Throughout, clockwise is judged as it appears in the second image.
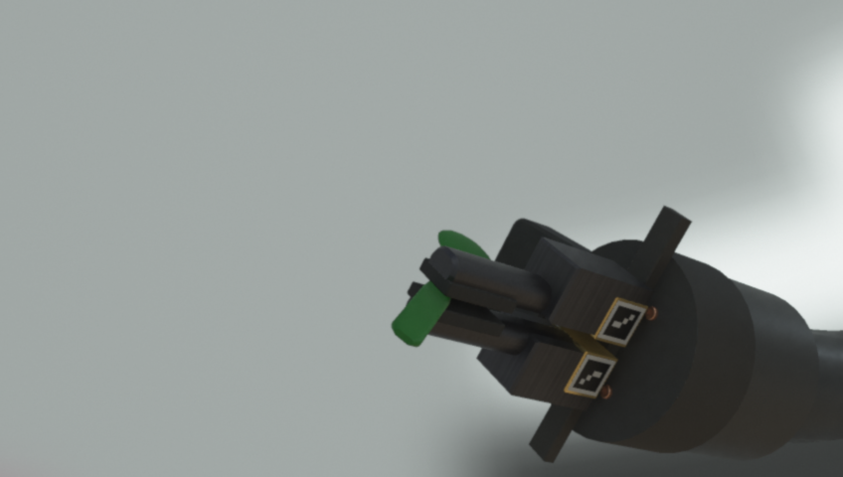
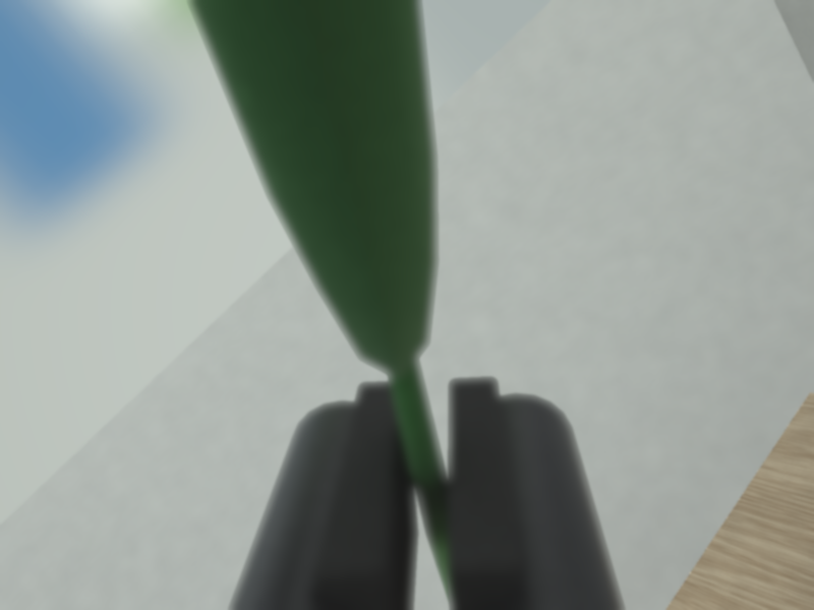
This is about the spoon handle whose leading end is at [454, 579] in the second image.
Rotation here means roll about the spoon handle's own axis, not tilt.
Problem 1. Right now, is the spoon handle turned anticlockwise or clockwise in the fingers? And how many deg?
11° anticlockwise
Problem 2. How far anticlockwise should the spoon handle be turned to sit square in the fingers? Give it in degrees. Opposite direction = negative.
-11
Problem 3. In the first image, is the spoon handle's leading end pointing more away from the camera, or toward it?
toward
